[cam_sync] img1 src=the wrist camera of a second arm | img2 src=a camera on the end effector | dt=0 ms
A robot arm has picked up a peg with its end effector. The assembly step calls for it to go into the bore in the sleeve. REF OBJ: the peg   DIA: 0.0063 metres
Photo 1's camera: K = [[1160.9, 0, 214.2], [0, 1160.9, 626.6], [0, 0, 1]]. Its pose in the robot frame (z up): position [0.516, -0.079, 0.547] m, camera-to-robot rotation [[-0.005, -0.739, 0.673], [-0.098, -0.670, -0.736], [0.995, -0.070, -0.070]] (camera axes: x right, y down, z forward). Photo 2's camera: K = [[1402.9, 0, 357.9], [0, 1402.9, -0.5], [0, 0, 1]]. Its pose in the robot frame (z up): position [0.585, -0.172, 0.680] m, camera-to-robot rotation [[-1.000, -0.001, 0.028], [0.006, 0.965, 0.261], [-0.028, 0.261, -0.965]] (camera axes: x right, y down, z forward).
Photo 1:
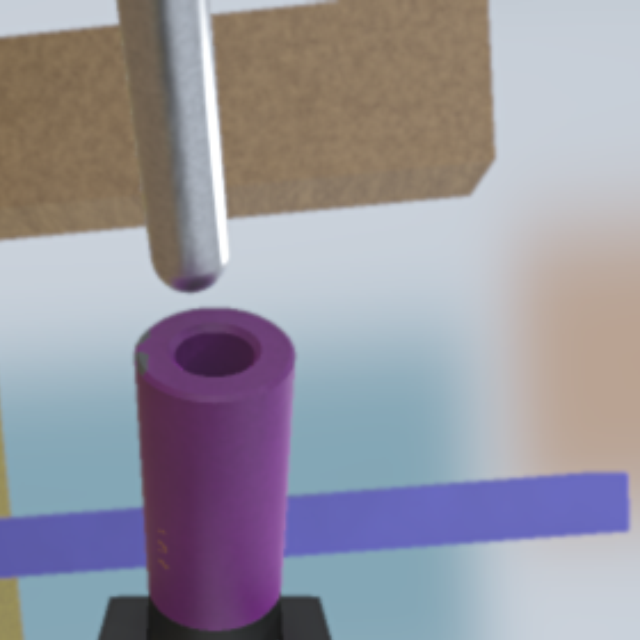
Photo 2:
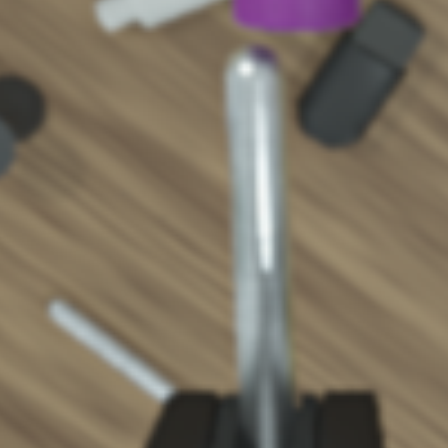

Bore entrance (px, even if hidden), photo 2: x=297, y=20
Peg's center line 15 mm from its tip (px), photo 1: x=173, y=102
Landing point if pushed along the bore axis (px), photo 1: x=193, y=317

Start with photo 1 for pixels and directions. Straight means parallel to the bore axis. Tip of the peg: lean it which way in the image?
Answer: Left
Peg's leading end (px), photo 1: x=192, y=286
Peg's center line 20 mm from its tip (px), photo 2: x=261, y=224
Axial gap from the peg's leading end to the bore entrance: 2.9 mm
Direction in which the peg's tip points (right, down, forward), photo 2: [-0.02, -0.97, -0.24]
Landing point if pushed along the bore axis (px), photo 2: x=253, y=17
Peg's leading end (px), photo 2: x=254, y=44

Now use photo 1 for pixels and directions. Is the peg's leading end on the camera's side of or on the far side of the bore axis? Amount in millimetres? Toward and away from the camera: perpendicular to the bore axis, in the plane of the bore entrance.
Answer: Far side, 4.6 mm

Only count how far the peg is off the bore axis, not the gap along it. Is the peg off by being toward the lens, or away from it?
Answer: Away from the lens, 4.6 mm.
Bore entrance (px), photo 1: x=214, y=349
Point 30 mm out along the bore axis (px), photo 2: x=300, y=300
